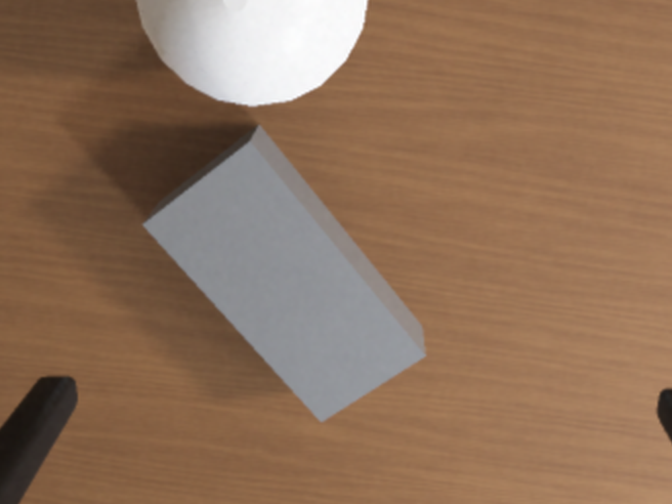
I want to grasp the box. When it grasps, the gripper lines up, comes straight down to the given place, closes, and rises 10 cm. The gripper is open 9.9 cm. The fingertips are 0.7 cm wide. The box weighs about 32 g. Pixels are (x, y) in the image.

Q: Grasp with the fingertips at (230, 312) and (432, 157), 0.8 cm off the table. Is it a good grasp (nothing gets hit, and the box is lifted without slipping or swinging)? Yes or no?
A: Yes
